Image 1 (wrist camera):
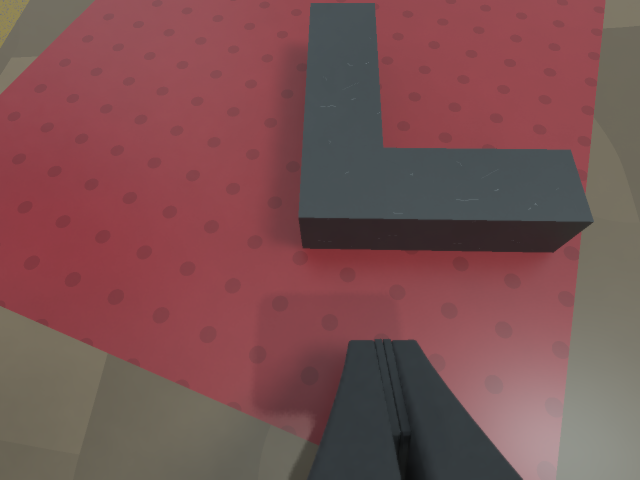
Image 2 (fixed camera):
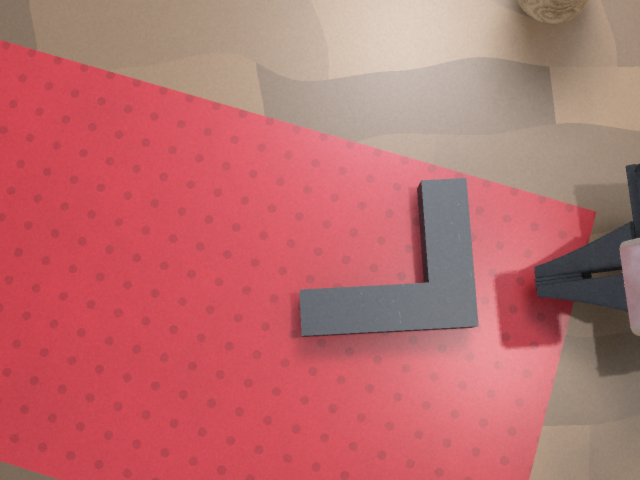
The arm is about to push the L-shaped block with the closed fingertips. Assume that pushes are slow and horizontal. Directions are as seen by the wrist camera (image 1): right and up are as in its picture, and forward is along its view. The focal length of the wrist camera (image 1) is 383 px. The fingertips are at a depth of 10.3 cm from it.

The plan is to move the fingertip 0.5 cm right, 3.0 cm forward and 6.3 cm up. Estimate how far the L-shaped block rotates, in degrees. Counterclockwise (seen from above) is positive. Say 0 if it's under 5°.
0
